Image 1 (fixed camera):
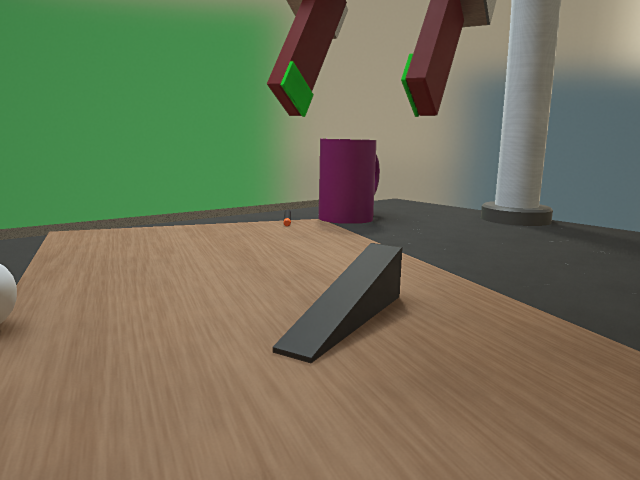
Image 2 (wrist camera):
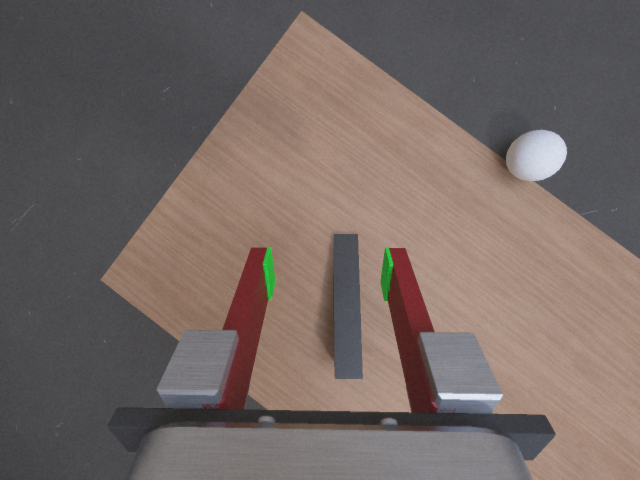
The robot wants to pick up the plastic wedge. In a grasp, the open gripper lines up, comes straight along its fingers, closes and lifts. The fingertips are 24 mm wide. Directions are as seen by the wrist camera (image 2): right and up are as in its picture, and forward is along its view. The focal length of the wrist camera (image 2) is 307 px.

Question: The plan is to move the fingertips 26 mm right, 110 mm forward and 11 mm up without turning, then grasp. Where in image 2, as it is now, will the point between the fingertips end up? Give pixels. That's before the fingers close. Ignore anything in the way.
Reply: (353, 242)

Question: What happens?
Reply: It's held firmly, and lifts cleanly.
